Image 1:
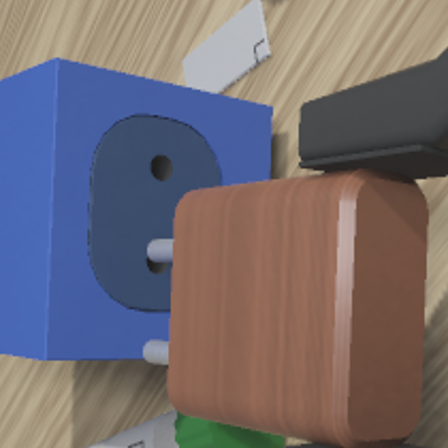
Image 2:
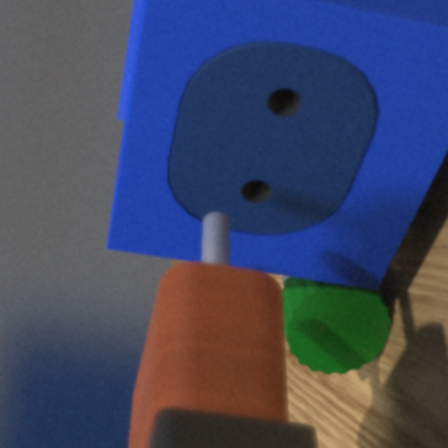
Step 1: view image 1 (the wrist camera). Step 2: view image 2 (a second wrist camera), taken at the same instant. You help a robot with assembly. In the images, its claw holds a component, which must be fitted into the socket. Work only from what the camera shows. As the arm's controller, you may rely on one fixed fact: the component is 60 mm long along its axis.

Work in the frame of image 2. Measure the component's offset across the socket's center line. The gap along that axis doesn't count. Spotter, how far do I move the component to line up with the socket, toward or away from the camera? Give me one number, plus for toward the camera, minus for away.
+15.7 mm

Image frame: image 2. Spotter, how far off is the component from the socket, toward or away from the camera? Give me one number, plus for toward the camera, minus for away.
-15.7 mm

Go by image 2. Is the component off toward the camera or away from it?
away

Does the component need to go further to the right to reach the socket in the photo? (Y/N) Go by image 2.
Y
